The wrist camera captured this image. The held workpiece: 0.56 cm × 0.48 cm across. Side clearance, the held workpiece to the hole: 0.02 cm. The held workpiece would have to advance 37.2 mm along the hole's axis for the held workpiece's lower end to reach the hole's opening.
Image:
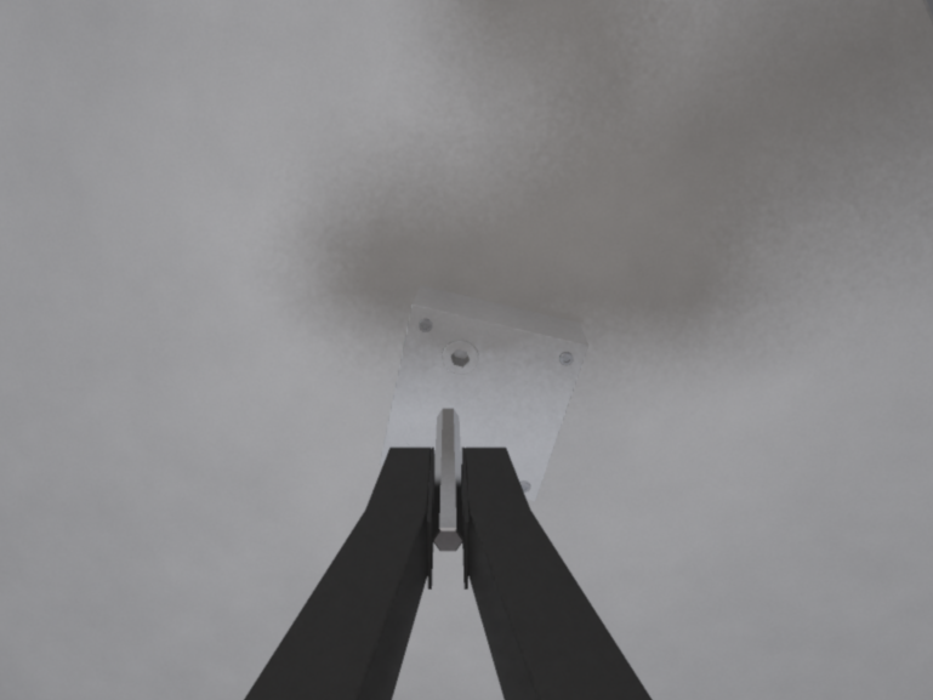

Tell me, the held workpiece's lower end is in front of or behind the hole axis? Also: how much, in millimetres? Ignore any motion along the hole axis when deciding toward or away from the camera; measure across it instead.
in front, 0.3 mm
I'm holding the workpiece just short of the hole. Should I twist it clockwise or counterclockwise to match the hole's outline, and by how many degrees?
Clockwise, 12 degrees.
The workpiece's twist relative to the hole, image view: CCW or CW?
CCW
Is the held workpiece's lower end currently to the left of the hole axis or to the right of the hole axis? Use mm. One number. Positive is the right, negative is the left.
-0.6
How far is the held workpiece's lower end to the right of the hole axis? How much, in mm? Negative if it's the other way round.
-0.6
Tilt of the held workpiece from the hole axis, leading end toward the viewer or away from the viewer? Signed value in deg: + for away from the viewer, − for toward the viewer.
3
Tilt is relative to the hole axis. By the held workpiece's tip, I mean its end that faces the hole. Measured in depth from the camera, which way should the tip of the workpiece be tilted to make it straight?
Toward the camera
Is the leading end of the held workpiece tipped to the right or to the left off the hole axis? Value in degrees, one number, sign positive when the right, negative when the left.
-5
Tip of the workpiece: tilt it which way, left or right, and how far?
5° to the right
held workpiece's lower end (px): (448, 416)
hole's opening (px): (460, 358)
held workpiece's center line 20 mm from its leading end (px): (448, 459)
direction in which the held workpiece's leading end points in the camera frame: [0.00, -0.33, 0.95]
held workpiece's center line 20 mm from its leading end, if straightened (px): (440, 462)
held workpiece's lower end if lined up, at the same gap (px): (450, 418)
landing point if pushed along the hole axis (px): (458, 357)
